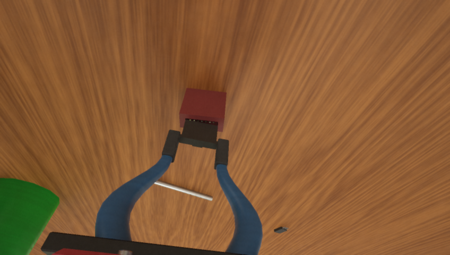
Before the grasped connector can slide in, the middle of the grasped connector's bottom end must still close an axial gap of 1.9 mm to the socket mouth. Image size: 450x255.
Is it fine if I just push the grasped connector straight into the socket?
Not yet. Turn the grasped connector 8° anticlockwise, as seen from its tail end. Then guide it straight in.
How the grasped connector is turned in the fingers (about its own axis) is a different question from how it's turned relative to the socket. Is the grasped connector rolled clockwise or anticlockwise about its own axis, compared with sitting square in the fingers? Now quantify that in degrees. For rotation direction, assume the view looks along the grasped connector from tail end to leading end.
2° clockwise
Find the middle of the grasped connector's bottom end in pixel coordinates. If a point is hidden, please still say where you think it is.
(201,125)
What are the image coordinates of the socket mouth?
(201,123)
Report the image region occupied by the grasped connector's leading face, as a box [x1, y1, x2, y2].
[184, 118, 218, 130]
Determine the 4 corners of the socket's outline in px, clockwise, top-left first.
(185,118), (218,121), (217,127), (185,124)
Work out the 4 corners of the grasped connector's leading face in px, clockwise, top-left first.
(185,118), (218,125), (216,130), (184,124)
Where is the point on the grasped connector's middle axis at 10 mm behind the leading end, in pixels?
(199,137)
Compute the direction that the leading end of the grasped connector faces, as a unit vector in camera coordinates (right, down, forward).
[0.05, -0.72, 0.69]
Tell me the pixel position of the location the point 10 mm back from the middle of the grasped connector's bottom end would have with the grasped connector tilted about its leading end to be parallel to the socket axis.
(199,137)
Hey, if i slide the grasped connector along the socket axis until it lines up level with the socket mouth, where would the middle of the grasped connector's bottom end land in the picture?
(201,122)
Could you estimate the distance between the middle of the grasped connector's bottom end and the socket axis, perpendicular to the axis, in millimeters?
0.1
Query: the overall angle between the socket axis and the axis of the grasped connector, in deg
0
